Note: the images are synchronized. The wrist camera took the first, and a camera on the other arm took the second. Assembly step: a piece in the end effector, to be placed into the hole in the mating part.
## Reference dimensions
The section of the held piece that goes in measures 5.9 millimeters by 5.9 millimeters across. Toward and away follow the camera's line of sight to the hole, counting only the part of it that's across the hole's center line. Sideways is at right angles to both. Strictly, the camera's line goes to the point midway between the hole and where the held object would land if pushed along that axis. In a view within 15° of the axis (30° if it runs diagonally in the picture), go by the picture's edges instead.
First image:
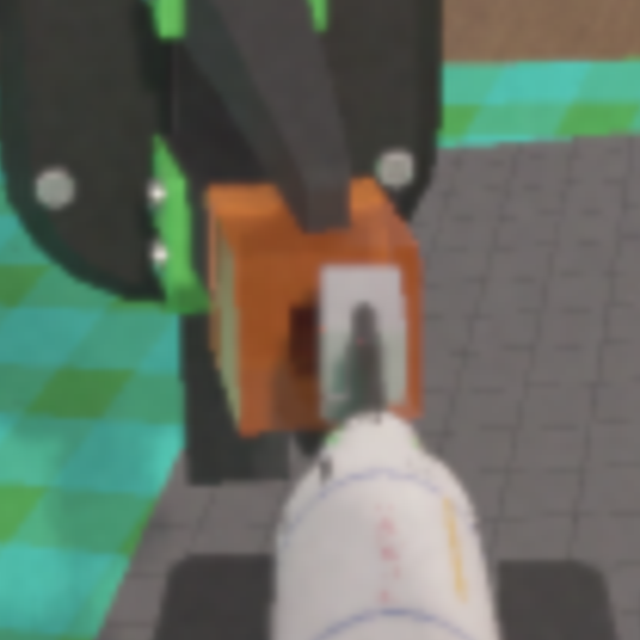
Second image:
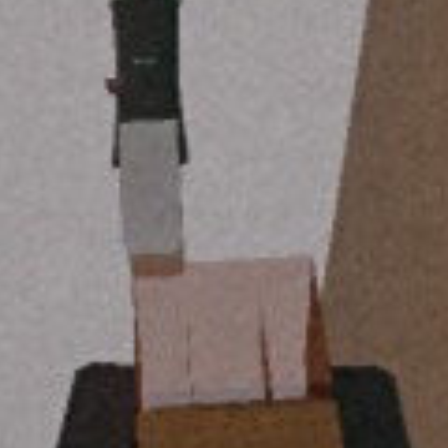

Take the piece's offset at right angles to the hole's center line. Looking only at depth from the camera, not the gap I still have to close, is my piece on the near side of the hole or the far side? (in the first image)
It's on the near side.

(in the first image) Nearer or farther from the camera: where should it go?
farther

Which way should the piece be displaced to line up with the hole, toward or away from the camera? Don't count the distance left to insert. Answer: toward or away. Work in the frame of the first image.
away

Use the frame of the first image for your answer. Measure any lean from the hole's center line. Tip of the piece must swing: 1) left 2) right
1

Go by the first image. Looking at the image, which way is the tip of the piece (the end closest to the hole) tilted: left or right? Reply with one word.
right

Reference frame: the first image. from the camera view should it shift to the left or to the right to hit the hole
to the left

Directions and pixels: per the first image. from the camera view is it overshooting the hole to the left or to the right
to the right
